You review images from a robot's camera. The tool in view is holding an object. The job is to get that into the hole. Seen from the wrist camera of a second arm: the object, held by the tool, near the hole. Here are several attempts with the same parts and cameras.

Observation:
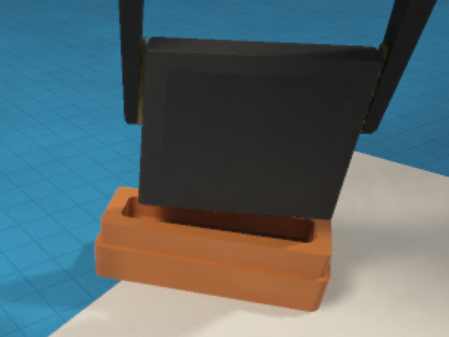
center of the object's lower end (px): (232, 202)

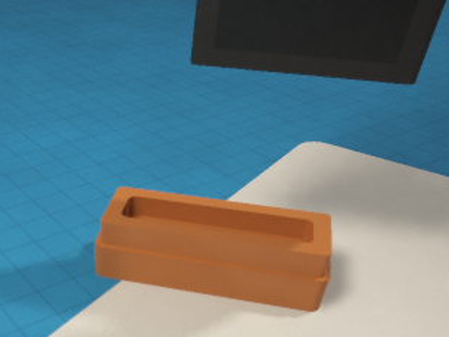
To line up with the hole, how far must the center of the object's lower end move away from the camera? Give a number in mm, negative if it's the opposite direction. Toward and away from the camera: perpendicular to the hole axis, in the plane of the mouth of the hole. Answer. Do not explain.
-12.2
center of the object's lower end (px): (298, 67)

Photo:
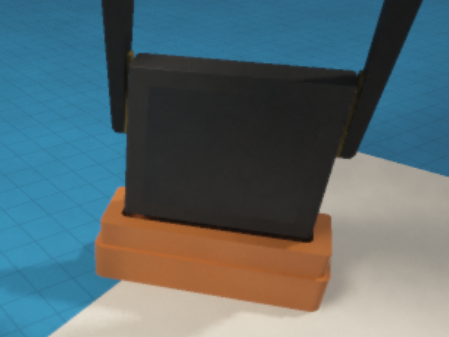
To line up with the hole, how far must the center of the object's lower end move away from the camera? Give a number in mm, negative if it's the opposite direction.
0.0
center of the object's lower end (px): (216, 215)

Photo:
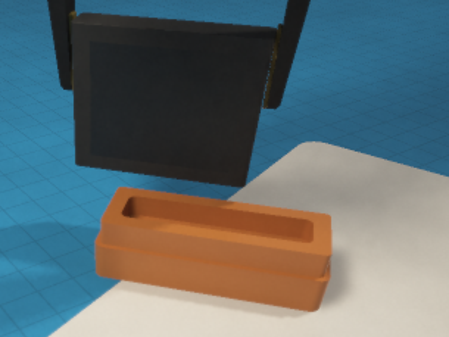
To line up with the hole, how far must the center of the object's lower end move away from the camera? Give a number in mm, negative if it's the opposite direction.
-22.1
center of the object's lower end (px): (160, 168)

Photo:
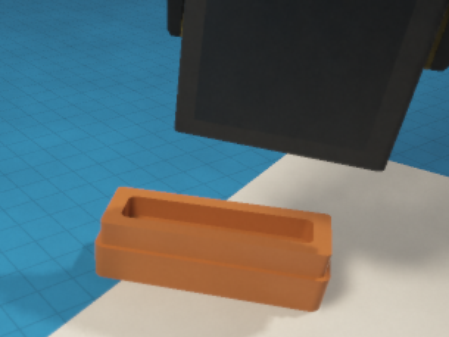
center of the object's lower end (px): (277, 141)
